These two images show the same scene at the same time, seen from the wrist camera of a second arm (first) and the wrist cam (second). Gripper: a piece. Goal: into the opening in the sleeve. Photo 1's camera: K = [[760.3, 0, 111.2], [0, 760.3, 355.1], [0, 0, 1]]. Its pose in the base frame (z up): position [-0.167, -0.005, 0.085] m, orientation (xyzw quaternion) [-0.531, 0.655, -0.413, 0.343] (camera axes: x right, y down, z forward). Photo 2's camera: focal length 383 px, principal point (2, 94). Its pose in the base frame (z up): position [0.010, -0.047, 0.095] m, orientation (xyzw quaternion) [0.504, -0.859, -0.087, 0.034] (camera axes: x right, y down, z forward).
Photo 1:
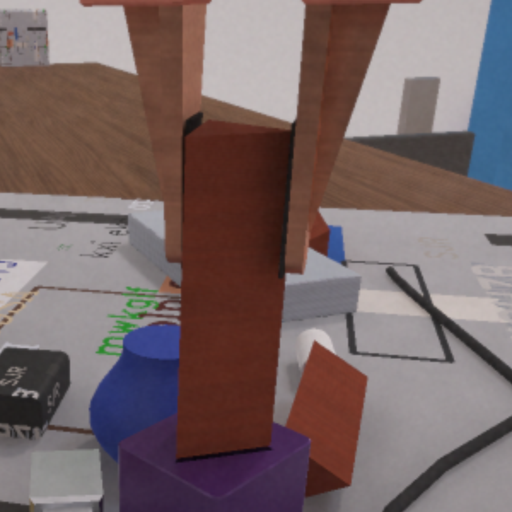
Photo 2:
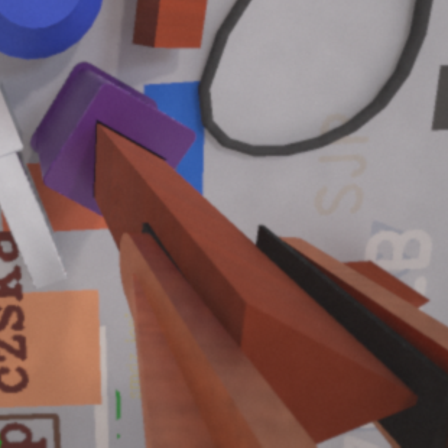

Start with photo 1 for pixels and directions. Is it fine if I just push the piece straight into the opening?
Yes. It's lined up and straight, so slide it straight in.
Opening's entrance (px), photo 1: (215, 440)
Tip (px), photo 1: (214, 437)
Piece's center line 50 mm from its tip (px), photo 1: (226, 205)
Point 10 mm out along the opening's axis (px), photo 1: (217, 399)
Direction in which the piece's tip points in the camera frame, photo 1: [0.01, 0.91, 0.42]
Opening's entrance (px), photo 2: (118, 159)
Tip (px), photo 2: (118, 161)
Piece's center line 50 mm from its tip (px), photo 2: (221, 296)
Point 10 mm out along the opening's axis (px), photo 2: (130, 174)
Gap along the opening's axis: 0.9 mm
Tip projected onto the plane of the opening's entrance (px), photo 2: (117, 160)
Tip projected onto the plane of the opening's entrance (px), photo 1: (213, 441)
